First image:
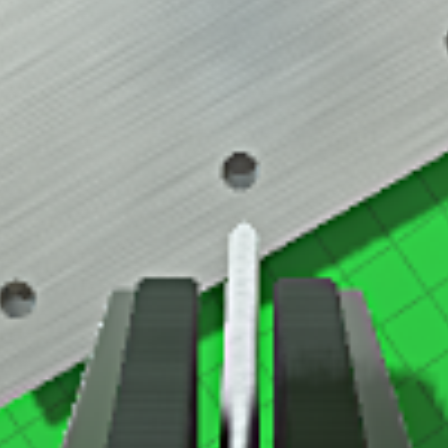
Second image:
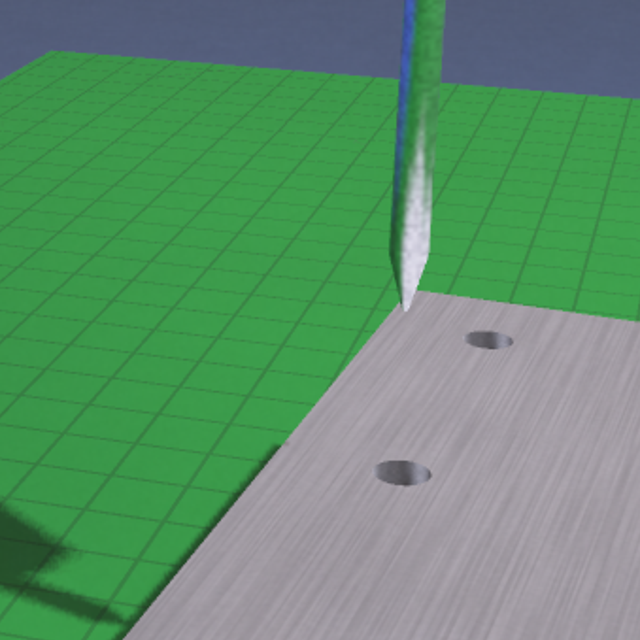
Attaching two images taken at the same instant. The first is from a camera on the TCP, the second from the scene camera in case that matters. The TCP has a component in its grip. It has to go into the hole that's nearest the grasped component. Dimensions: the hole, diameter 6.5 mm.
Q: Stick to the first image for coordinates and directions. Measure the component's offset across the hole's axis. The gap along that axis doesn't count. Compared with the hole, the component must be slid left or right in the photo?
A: Left
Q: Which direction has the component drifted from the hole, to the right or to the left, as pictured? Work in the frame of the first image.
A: It has drifted to the right.
